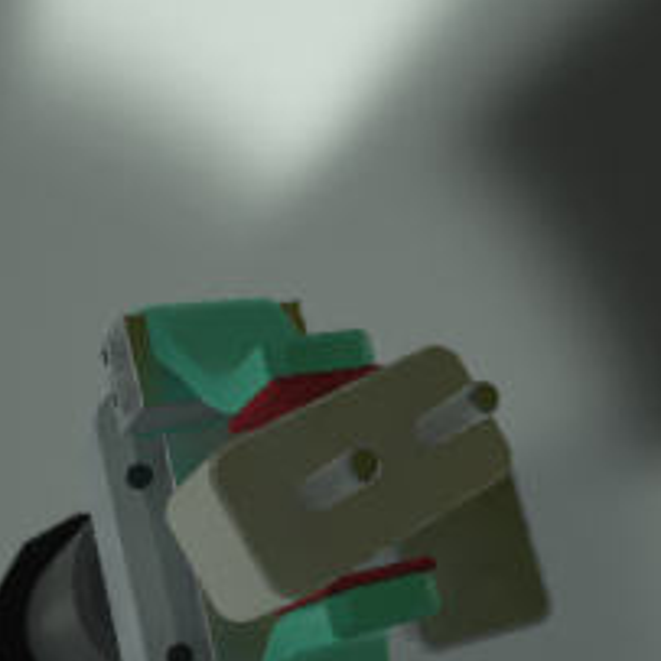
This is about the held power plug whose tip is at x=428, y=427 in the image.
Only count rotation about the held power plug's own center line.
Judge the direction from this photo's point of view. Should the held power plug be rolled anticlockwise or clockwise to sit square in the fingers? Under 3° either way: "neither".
Clockwise
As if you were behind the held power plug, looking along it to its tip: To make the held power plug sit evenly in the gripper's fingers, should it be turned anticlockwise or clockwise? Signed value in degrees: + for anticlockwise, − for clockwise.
17
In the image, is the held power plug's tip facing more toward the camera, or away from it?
Toward
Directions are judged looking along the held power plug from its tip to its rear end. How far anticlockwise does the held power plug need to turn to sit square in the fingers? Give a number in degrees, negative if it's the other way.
-17
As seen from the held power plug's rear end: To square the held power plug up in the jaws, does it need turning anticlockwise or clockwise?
Anticlockwise
